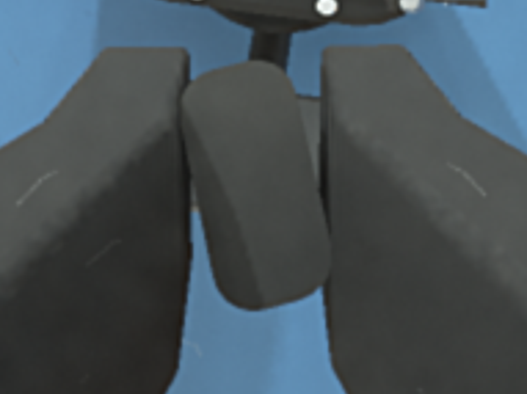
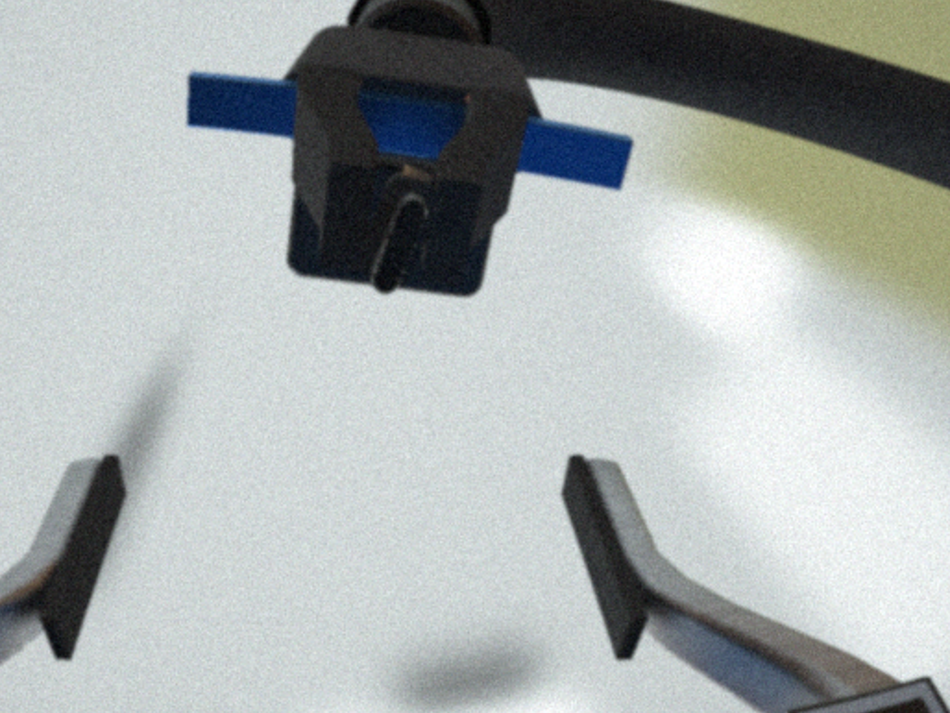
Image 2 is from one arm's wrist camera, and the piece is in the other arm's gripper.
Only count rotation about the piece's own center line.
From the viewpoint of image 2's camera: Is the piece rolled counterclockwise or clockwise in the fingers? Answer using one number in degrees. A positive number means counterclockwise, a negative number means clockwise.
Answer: -13
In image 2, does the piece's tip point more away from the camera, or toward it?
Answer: Toward
